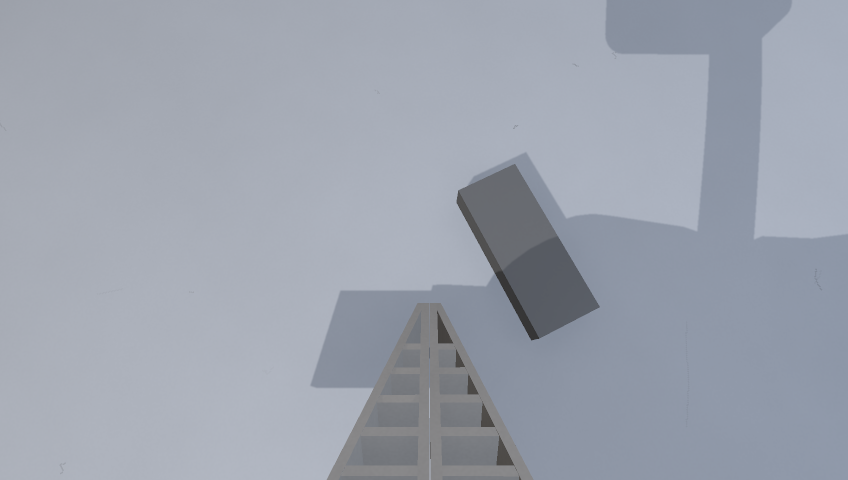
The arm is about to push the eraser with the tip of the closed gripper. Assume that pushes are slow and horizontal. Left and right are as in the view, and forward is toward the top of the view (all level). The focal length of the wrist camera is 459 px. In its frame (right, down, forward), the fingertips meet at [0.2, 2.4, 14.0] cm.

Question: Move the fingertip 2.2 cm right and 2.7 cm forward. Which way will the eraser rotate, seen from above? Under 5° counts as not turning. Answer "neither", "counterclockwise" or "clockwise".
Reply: clockwise

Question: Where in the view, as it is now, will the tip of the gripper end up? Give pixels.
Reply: [498, 232]

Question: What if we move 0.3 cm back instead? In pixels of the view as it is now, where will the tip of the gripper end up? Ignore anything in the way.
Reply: [429, 327]
